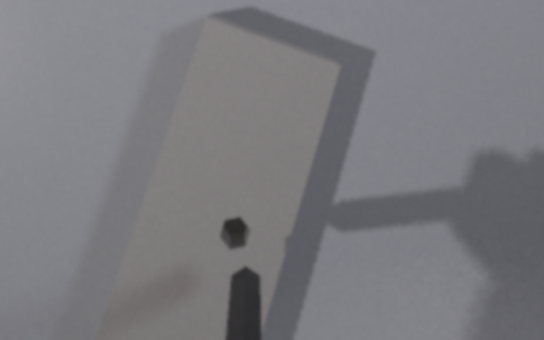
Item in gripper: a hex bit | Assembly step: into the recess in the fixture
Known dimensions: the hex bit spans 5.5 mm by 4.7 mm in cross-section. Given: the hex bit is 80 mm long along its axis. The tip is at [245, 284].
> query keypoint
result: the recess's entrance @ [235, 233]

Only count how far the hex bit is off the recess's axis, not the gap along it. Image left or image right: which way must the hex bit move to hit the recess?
Image left
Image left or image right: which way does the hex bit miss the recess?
Image right
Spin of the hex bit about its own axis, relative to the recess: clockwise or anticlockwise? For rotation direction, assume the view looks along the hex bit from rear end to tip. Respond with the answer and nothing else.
anticlockwise
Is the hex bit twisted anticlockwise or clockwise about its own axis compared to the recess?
anticlockwise
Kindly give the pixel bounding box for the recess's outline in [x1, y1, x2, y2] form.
[220, 217, 250, 249]
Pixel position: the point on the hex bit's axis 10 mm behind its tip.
[244, 316]
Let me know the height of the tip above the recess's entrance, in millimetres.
12 mm
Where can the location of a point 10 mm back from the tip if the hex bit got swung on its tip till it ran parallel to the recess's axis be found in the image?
[246, 317]
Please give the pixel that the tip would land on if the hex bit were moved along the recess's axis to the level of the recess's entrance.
[244, 250]
